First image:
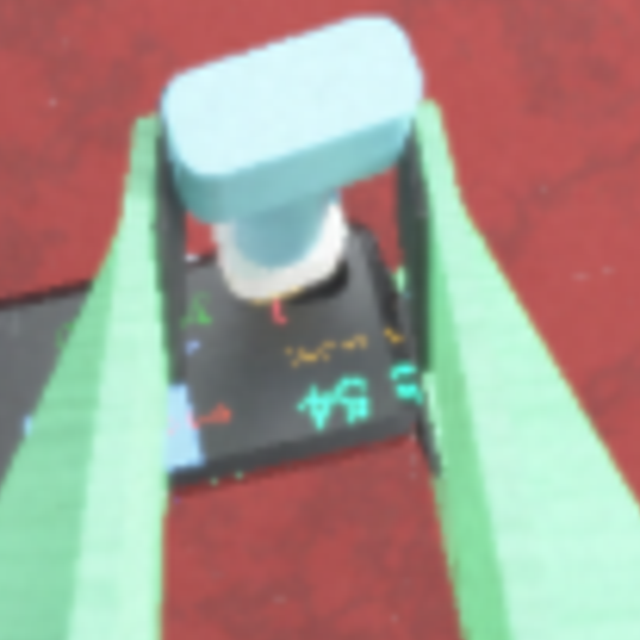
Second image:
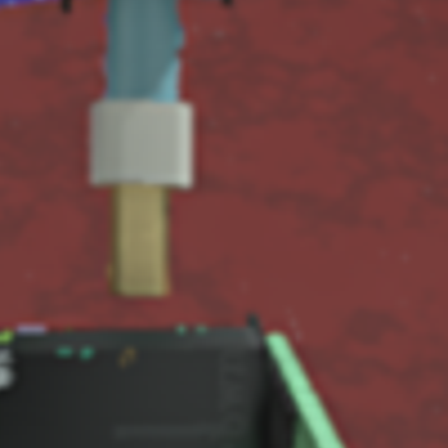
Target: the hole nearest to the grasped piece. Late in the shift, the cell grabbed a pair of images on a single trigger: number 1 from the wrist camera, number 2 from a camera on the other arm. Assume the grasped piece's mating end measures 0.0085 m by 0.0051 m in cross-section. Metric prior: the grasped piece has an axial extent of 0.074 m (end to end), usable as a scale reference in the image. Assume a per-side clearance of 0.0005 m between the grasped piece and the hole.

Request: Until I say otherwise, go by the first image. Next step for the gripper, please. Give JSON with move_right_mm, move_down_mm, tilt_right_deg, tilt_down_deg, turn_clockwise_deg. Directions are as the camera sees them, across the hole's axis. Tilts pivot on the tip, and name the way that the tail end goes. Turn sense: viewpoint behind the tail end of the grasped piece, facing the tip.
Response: {"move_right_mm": 4.9, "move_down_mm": -1.1, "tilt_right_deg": -3, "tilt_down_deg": 1, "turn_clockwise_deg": 6}
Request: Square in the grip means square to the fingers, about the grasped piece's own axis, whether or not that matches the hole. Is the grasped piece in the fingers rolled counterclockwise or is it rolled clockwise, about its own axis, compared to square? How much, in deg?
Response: counterclockwise, 16°
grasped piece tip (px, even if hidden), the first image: (273, 278)
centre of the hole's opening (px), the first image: (312, 277)
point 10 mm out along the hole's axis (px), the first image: (312, 260)
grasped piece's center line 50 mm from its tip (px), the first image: (285, 169)
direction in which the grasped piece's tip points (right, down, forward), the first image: [-0.05, 0.36, 0.93]
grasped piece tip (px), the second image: (137, 295)
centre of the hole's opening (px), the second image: (172, 326)
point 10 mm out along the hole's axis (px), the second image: (171, 256)
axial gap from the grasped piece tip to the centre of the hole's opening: 4.5 mm
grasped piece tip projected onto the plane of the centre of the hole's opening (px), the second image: (137, 326)
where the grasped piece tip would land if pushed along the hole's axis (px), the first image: (274, 285)
